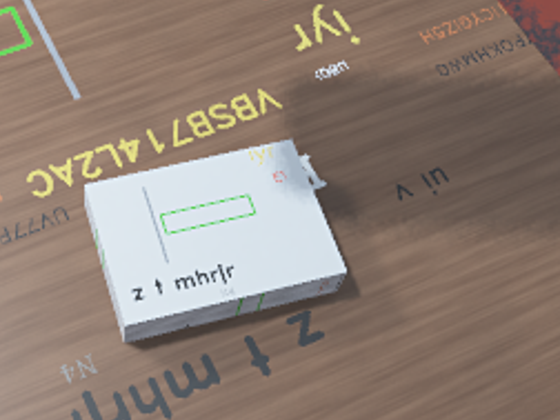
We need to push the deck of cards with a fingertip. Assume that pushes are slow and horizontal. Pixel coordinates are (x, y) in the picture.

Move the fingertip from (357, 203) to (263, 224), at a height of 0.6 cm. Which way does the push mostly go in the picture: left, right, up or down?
left

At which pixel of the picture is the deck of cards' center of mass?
(210, 237)

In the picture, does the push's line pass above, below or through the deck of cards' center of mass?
Through it

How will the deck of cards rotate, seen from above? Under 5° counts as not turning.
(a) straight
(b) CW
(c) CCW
a
